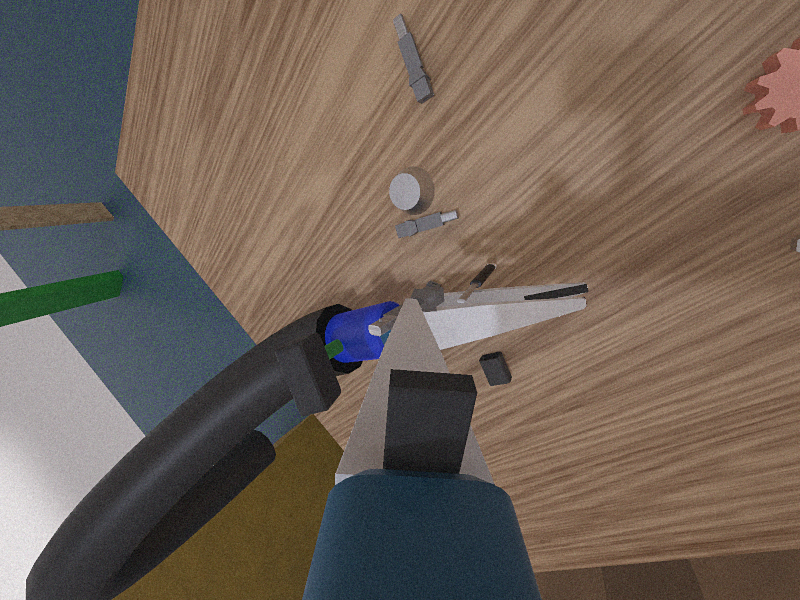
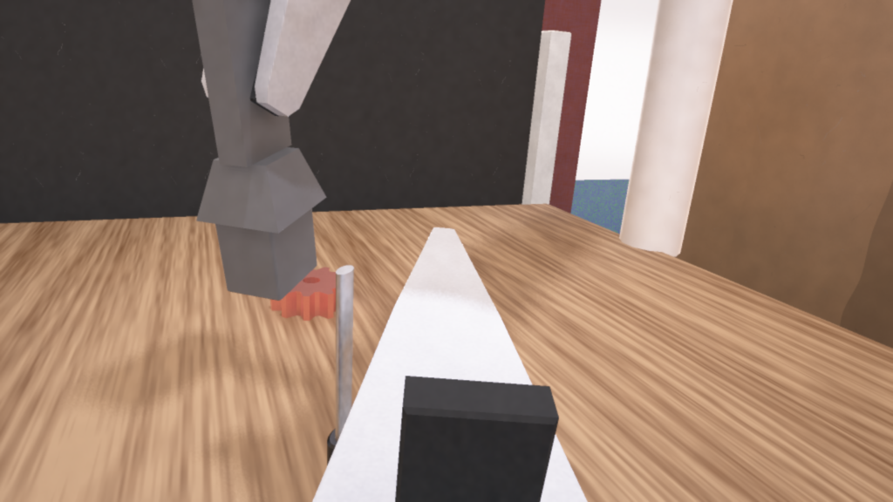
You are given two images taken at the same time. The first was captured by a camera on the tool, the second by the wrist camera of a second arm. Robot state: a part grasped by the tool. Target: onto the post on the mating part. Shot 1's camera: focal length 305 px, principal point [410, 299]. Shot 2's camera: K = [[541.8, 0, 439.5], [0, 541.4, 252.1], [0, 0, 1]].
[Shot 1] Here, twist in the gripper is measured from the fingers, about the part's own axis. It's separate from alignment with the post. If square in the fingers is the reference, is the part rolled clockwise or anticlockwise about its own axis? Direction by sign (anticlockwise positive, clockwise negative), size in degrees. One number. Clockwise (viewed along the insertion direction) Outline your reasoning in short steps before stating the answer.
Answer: Across its leading end, its midline runs from [434, 286] to [436, 300]
Square in the fingers, that would run from [436, 286] to [434, 300]
So it's rolled about 13° anticlockwise
So: 13

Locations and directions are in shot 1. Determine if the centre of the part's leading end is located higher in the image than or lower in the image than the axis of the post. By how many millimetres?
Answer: higher, 3.6 mm

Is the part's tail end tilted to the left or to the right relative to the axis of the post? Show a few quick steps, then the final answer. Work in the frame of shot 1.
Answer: Leading end at [435, 293]
50 mm back along its center line: [392, 320]
If it were straight, that would be at [403, 321]
The difference has a component of 12.4 px to the left
At about 1.59 px/mm, that's 12.4 / 1.59 = 7.8 mm
Its tail end leans asin(7.8 / 50) = 9° that way, so its leading end points to the right
So: left
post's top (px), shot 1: [461, 300]
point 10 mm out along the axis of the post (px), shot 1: [456, 305]
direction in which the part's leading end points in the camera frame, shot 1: [0.56, -0.32, 0.76]
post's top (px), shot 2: [344, 269]
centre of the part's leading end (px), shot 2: [274, 278]
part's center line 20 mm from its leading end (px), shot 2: [260, 171]
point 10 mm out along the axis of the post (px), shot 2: [345, 223]
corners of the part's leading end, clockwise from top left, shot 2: [225, 292], [268, 257], [318, 265], [280, 302]
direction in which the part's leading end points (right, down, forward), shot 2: [-0.02, 0.89, 0.45]
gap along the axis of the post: 3.3 mm
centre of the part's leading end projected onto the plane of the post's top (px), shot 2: [274, 294]
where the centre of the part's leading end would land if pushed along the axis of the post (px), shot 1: [437, 292]
